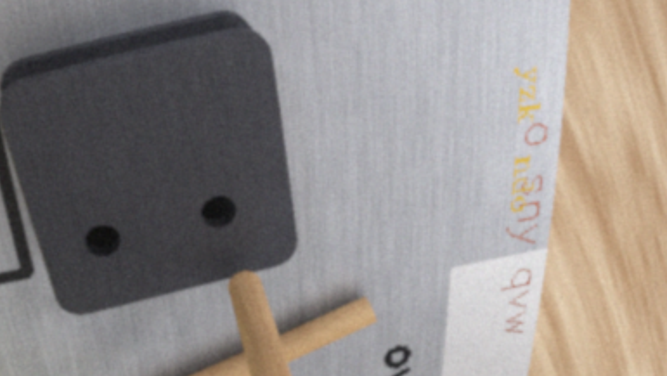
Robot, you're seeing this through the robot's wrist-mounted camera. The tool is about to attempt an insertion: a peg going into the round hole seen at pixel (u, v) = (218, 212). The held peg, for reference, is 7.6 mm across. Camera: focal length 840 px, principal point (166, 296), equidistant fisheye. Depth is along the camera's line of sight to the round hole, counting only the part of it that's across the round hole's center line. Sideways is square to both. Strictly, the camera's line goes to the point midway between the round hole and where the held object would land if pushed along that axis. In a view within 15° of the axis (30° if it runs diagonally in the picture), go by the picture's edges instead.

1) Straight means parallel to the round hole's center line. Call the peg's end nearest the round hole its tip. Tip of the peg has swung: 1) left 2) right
2

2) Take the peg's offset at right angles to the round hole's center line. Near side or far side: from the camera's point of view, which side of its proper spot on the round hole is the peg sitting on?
Far side

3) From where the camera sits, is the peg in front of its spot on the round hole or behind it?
behind

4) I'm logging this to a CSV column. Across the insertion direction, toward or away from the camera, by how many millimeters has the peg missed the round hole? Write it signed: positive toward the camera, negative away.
-17
